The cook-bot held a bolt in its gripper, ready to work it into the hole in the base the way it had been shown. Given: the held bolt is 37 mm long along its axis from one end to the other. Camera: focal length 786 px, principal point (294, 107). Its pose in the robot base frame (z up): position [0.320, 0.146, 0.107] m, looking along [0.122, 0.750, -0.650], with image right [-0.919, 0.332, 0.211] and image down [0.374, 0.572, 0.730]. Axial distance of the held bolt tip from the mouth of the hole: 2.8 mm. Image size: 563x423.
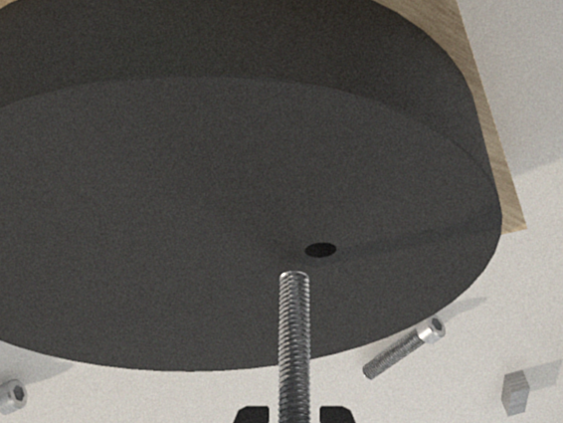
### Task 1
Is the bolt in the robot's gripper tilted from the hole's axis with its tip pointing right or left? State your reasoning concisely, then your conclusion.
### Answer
Tip at (294, 277)
20 mm back along its center line: (294, 372)
If it were straight, that would be at (300, 376)
The difference has a component of 6.0 px left
At about 5.43 px/mm, that's 6.0 / 5.43 = 1.1 mm
Its back end leans asin(1.1 / 20) = 3° that way, so its tip points right
Answer: Right

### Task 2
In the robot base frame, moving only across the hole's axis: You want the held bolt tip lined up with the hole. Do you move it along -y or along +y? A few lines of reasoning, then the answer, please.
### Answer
Move right ≈ 5.6 mm, along [-0.95, 0.29, 0.16]
Move farther from the camera ≈ -5.3 mm, along [0.28, 0.96, -0.05]
y: 5.6 × 0.29 + -5.3 × 0.96 = -3.5 mm
Answer: -y

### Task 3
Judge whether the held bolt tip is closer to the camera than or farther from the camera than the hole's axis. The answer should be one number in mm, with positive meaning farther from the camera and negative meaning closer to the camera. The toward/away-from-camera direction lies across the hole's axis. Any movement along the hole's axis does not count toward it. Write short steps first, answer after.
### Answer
Tip at (294, 277), hole at (320, 250)
Gap along the axis ≈ 2.8 mm
Pushed straight in, it lands at (293, 264)
Its miss has a component of 12.4 px farther from the camera
Scale that way ≈ 2.33 px/mm
Offset = 12.4 / 2.33 = 5.3 mm
Answer: 5.3

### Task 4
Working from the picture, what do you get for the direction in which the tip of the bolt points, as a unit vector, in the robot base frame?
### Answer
[-0.19, 0.10, -0.98]

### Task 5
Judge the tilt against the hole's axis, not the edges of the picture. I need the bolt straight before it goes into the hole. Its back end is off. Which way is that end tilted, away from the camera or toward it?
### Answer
Toward the camera.

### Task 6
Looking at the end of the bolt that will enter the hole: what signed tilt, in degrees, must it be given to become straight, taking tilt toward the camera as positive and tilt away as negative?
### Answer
5°

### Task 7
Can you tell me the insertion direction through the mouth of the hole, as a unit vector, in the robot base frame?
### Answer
[-0.16, -0.01, -0.99]

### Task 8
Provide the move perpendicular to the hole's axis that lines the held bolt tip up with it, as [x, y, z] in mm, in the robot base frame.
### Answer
[-6.8, -3.5, 1.1]
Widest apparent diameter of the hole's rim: 32 px
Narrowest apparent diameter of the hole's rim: 15 px
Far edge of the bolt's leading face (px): (295, 284)
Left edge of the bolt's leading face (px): (280, 277)
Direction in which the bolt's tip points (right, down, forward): [0.00, -0.73, 0.68]
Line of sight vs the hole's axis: 62 degrees
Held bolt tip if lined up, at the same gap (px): (321, 262)
